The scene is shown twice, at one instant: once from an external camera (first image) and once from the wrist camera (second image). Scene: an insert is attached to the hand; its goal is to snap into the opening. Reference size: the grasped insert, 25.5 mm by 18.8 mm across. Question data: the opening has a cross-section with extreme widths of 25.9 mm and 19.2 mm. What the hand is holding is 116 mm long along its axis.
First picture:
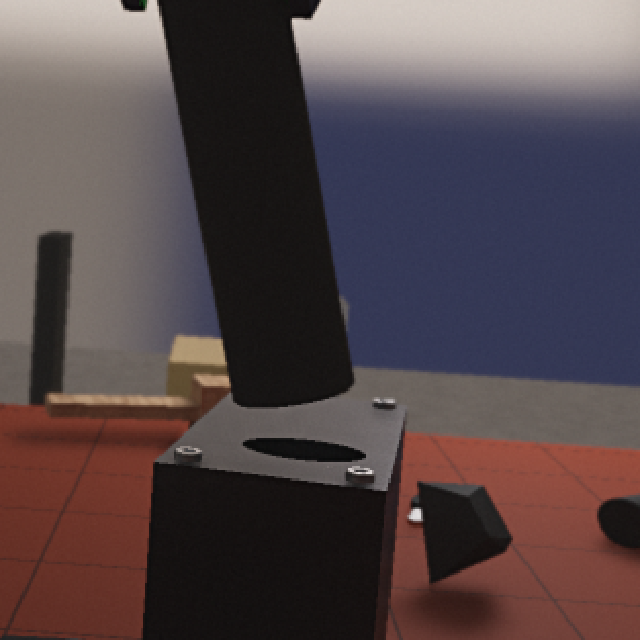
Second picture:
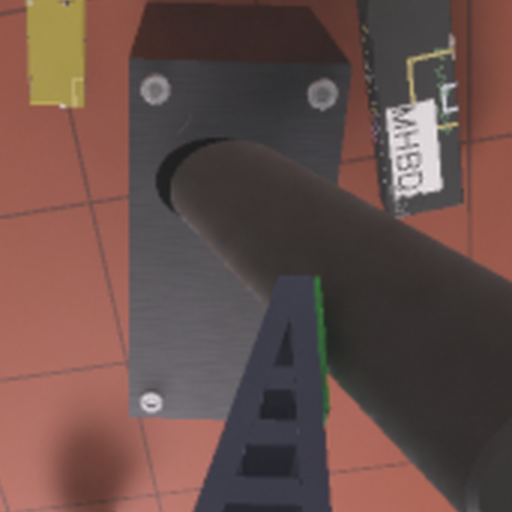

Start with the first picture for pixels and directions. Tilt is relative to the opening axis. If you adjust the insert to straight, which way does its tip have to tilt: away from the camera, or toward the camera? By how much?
Toward the camera, 5 degrees

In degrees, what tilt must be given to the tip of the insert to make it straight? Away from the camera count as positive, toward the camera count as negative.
-5°

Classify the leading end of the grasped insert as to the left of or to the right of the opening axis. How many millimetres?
3.0 mm left

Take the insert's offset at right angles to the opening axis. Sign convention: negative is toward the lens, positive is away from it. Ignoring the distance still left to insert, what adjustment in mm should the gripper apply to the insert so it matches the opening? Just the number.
2.7

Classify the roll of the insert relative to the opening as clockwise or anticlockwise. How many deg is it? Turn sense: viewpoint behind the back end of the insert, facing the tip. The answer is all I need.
0°

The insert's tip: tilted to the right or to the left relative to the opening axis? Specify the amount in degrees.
14° right

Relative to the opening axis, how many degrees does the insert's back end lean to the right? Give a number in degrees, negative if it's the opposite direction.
-14
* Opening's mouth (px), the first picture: (304, 449)
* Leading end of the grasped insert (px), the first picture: (294, 394)
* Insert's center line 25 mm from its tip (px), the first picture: (272, 275)
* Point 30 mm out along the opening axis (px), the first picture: (315, 306)
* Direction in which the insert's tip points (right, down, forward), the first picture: [0.18, 0.97, 0.15]
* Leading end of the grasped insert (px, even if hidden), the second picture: (231, 187)
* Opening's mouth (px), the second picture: (216, 182)
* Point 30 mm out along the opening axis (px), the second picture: (219, 234)
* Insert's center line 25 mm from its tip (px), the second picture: (270, 217)
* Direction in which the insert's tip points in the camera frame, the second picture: [-0.22, -0.41, 0.89]
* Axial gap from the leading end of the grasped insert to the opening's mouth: 11.9 mm
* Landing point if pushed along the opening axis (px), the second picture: (229, 169)
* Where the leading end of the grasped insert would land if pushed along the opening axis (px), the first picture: (289, 451)
